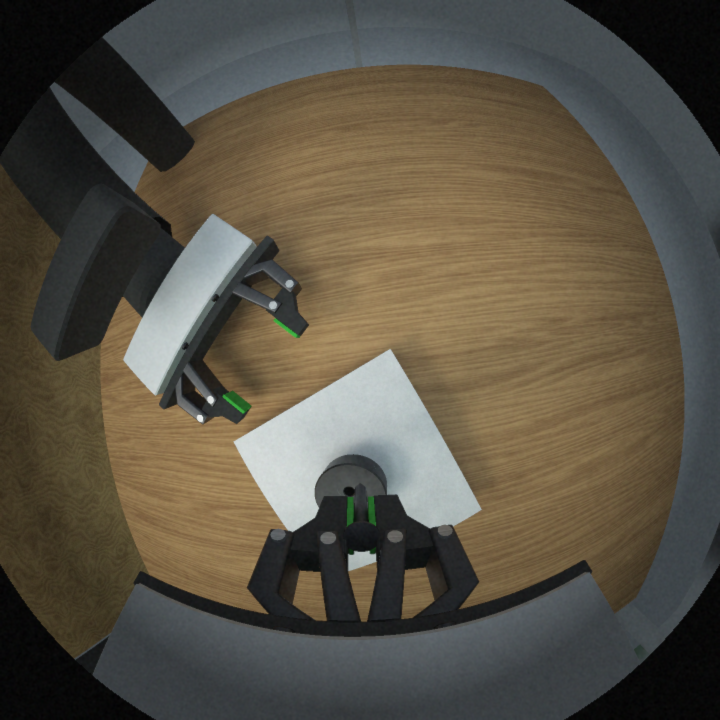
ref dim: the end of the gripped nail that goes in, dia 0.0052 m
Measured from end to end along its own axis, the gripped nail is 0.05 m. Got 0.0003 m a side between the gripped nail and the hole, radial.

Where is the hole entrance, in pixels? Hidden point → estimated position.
(349, 491)
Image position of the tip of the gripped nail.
(360, 483)
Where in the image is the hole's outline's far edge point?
(347, 496)
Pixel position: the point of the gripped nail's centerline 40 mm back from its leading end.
(361, 523)
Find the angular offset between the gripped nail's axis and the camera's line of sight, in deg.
21°
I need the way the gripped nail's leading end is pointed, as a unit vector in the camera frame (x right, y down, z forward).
[-0.01, 0.12, 0.99]
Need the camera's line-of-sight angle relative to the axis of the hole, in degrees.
26°
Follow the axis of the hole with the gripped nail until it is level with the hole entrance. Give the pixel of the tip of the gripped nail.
(362, 474)
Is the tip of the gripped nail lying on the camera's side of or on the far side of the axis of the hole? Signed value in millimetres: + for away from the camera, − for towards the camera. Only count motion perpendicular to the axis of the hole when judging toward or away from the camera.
-12
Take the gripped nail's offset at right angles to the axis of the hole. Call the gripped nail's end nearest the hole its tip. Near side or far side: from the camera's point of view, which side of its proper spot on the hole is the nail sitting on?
Near side
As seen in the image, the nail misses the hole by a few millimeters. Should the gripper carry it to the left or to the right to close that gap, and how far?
To the left, 4 mm
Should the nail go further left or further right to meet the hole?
left
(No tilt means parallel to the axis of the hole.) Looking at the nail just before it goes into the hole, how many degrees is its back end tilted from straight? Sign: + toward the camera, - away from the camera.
+4°
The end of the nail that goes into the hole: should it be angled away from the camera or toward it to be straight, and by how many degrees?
Toward the camera, 4°
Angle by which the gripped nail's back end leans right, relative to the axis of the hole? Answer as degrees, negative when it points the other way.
5
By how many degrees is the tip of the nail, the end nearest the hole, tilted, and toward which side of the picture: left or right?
5° to the left
